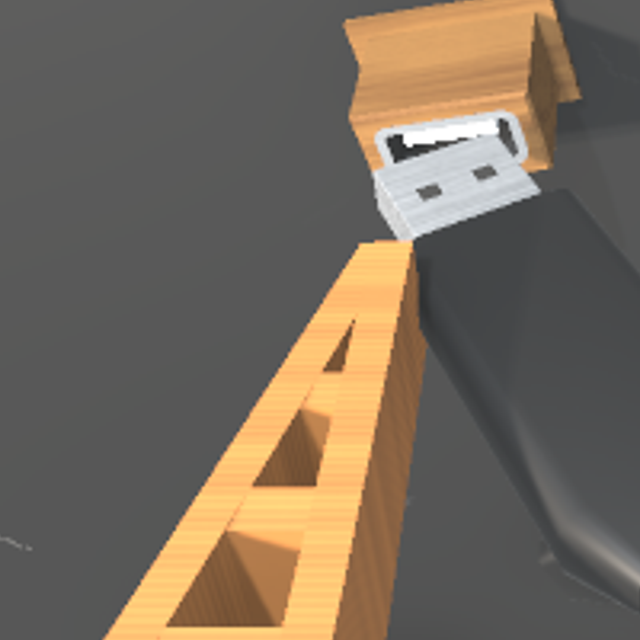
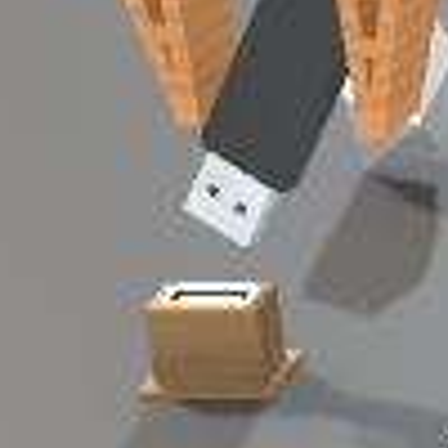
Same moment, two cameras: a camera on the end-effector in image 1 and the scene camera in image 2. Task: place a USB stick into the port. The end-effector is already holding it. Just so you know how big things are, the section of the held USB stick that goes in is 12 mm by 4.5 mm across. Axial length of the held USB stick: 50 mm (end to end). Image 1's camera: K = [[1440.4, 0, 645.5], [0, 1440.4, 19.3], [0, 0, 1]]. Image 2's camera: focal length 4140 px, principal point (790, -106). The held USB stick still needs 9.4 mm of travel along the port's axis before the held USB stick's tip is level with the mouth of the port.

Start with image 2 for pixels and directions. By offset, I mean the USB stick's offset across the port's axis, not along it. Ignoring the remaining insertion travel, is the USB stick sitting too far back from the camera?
Yes.
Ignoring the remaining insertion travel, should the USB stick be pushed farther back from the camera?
No.
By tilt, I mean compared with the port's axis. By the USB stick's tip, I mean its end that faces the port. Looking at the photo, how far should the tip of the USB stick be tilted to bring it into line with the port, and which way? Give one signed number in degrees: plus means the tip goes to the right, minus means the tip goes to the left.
27°
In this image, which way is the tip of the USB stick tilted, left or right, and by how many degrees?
Left, 27 degrees
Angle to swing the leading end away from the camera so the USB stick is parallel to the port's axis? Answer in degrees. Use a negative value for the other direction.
-11
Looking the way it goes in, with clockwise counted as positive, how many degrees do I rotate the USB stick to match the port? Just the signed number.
-11
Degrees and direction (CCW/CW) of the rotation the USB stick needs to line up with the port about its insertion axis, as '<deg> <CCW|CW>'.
11 CCW
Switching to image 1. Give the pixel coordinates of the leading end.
(436, 168)
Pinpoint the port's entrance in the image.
(452, 145)
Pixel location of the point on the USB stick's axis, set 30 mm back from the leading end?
(581, 374)
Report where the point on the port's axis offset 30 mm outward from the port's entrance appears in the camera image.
(414, 389)
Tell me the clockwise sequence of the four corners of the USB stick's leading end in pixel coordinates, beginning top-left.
(371, 169), (493, 129), (497, 167), (377, 208)
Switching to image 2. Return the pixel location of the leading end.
(220, 224)
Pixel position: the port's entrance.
(210, 295)
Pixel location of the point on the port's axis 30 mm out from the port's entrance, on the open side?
(184, 117)
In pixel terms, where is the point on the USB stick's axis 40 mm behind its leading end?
(313, 15)
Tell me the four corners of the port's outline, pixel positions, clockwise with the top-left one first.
(176, 288), (253, 288), (243, 302), (166, 302)
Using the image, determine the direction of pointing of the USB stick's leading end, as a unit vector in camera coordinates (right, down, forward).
[-0.41, 0.83, 0.37]
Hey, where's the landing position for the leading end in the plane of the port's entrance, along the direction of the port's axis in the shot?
(228, 279)
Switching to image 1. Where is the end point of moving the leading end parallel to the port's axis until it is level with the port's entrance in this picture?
(447, 101)
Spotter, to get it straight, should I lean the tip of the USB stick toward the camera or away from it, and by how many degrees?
Toward the camera, 13°
